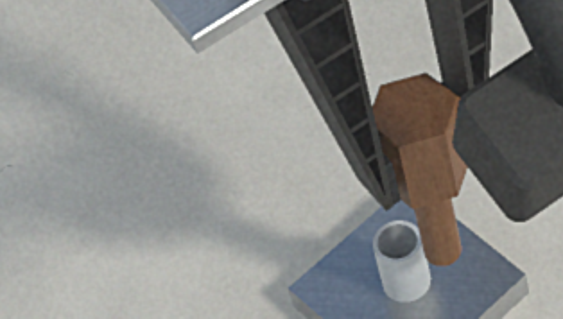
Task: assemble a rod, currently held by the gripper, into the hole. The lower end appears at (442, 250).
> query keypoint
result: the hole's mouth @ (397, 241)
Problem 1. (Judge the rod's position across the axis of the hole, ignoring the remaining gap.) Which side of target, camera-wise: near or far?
Near.
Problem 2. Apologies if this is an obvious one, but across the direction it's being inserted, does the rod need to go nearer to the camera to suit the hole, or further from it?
further
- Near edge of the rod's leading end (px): (446, 265)
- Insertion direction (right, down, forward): [0.04, 0.65, 0.76]
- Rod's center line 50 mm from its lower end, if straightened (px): (420, 146)
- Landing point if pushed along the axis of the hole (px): (446, 266)
